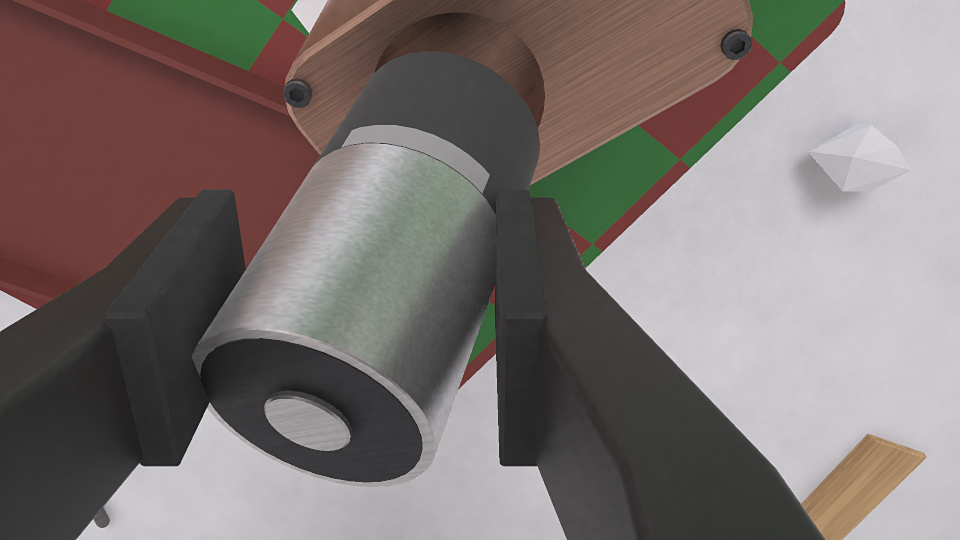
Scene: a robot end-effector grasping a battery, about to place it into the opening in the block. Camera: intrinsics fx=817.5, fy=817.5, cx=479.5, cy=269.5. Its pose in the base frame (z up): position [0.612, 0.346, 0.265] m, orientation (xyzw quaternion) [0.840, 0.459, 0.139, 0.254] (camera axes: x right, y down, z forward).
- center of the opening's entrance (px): x=458, y=99
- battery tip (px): x=448, y=133
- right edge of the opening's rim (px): x=544, y=106
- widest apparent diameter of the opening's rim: 173 px
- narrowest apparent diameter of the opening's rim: 163 px
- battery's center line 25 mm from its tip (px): x=402, y=228
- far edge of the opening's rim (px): x=452, y=176
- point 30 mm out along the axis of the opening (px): x=454, y=168
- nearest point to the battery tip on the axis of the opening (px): x=455, y=139
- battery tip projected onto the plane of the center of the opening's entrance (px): x=451, y=94
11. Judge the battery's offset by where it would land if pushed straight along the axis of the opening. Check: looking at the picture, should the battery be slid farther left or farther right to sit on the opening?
Farther right
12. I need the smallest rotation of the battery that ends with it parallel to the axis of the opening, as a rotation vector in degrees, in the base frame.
[-20, -2, 0]
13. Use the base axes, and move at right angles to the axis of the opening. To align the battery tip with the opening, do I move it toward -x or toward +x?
+x
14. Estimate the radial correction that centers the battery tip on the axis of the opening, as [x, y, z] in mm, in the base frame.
[1.6, 0.4, 0.0]
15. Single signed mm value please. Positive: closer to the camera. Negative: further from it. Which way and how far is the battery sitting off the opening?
1.0
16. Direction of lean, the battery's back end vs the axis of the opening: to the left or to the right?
left
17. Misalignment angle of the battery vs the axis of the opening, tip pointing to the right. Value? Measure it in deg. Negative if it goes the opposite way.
14.1
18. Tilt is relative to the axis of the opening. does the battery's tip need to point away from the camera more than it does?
yes
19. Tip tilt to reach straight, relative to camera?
13.8° away from the camera.
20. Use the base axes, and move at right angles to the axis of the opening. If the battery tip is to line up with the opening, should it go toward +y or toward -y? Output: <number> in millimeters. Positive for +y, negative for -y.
0.4
